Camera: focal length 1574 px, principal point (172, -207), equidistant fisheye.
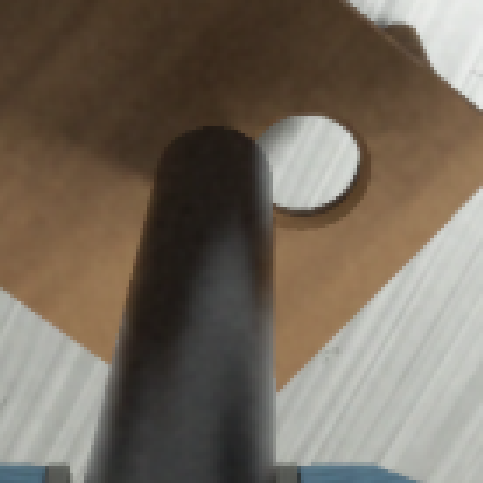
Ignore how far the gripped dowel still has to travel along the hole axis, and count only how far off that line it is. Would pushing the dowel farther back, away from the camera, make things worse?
No
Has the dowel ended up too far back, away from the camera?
No
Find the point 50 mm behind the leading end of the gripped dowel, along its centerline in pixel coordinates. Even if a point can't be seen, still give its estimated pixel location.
(188, 417)
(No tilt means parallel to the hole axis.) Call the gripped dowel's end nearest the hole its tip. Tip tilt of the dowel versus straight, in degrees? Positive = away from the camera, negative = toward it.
+7.6°
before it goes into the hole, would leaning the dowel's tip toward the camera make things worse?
no
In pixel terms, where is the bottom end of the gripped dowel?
(214, 182)
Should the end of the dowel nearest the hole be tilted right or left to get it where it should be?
left
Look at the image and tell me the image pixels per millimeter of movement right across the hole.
9.9
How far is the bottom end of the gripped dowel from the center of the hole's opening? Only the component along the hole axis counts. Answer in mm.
9.9 mm
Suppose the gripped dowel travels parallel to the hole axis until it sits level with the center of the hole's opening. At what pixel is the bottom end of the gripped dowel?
(211, 140)
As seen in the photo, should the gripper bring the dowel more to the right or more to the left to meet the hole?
It should bring it more to the right.
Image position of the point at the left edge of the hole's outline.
(248, 178)
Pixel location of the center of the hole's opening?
(305, 170)
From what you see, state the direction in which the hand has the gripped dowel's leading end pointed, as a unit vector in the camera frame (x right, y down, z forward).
[0.06, -0.06, 1.00]
